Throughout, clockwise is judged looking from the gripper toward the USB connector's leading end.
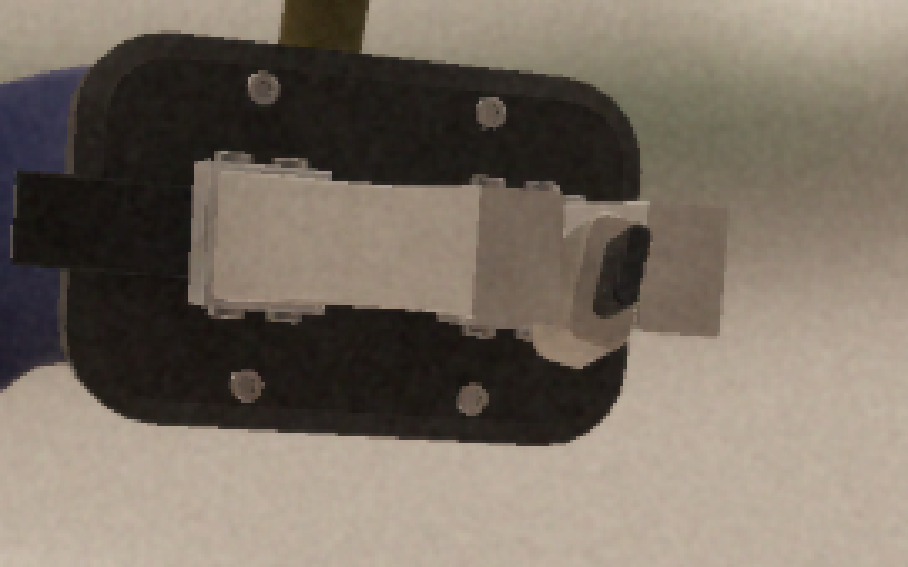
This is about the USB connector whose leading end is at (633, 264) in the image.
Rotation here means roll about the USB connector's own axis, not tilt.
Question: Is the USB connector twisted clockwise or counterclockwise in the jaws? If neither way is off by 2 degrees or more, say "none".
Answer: counterclockwise
